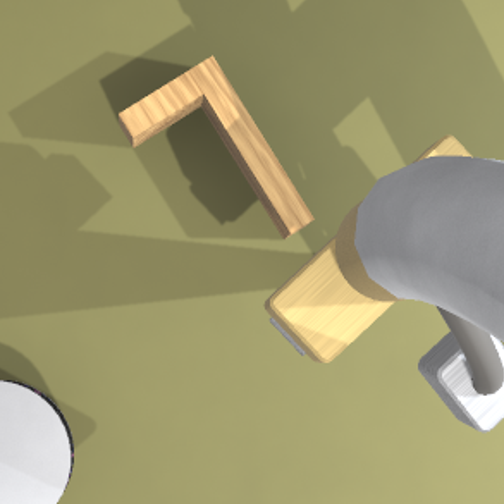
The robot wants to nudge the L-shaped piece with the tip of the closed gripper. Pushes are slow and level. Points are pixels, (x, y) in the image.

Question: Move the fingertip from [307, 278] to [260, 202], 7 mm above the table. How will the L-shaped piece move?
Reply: It slides along with almost no turn.
